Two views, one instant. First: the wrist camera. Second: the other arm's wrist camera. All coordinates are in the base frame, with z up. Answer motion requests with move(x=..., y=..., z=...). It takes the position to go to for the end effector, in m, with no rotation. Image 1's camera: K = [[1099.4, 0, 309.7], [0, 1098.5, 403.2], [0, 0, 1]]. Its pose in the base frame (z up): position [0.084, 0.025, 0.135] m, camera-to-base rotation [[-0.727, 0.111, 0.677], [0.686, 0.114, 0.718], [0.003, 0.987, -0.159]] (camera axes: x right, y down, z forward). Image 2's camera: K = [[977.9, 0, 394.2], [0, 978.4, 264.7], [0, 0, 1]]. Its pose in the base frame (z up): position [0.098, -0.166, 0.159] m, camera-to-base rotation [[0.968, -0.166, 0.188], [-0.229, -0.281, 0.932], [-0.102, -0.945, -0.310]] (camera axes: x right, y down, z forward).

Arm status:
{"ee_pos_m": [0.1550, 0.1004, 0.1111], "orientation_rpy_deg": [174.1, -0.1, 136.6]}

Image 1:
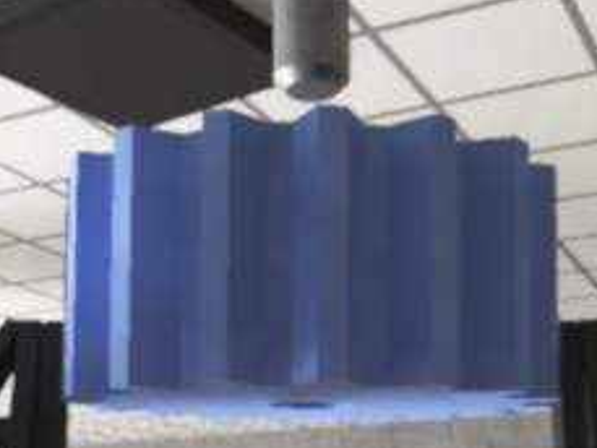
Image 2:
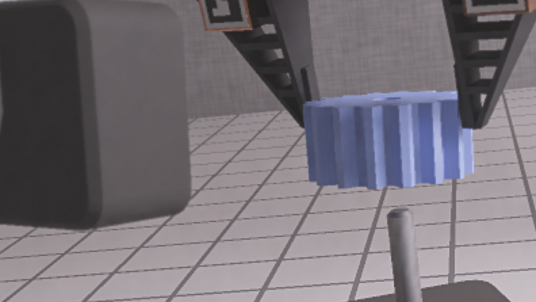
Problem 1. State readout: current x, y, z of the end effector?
[0.1550, 0.1004, 0.1111]

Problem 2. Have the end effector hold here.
move(x=0.1550, y=0.1004, z=0.1111)
